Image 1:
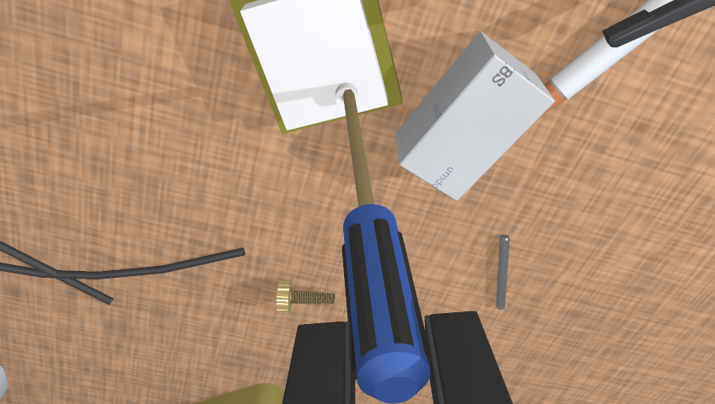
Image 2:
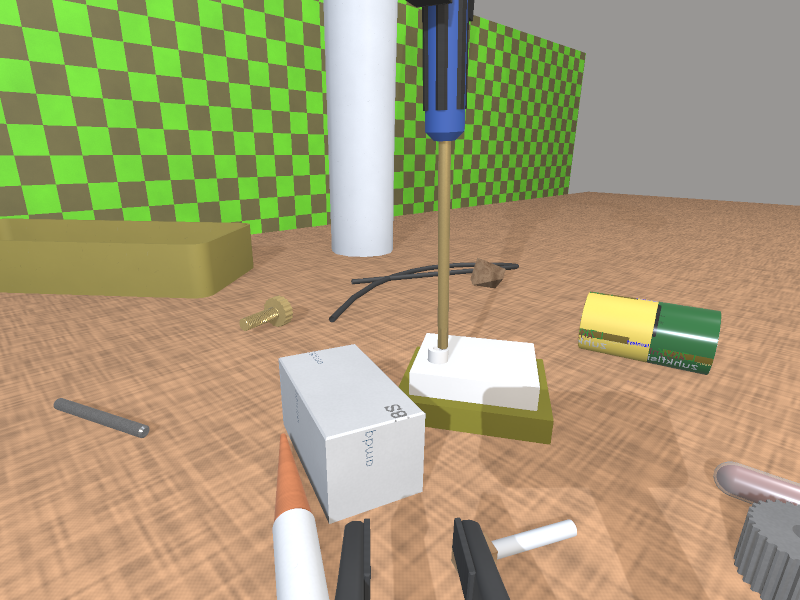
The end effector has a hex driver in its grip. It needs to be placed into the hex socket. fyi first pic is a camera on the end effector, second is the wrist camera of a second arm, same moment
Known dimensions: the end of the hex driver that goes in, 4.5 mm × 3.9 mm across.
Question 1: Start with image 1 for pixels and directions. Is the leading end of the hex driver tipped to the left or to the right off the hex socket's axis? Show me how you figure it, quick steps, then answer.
Leading end at [348, 93]
50 mm back along its center line: [358, 156]
If it were straight, that would be at [344, 156]
The difference has a component of 14.1 px to the right
At about 3.17 px/mm, that's 14.1 / 3.17 = 4.4 mm
Its back end leans asin(4.4 / 50) = 5° that way, so its leading end points to the left
Answer: left
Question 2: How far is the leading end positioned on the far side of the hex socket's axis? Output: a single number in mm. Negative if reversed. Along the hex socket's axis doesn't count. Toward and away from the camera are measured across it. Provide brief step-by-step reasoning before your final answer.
Image 1: leading end at [348, 93], hex socket at [346, 98]
Image 2: leading end at [442, 347], hex socket at [438, 348]
Let g be the gap along the axis, d the offset away from image 1's camera, and s the offset to the right in image 1
s ≈ 0.8 mm
In image 1 it looks -1.8 mm out along the axis: 0.4 g + 0.92 d = -1.8
In image 2 it looks 0.5 mm out along the axis: 0.91 g + 0.18 d - 0.36 s = 0.5
Solving: g = 1.4 mm, d = -2.6 mm
Answer: -2.6
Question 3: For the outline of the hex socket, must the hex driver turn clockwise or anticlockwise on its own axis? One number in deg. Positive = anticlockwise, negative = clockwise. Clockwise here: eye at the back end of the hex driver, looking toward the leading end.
10
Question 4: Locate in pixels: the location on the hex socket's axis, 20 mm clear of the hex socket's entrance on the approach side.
[344, 120]
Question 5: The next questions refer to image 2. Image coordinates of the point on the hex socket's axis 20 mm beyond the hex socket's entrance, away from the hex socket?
[440, 304]
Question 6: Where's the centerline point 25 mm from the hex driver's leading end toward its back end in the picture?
[443, 293]
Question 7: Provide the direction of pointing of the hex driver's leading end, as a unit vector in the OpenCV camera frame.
[0.04, 0.92, 0.39]
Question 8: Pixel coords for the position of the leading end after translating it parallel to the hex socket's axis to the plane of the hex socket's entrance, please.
[442, 350]
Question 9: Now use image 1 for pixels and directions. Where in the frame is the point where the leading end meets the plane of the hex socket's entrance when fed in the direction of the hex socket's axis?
[348, 92]
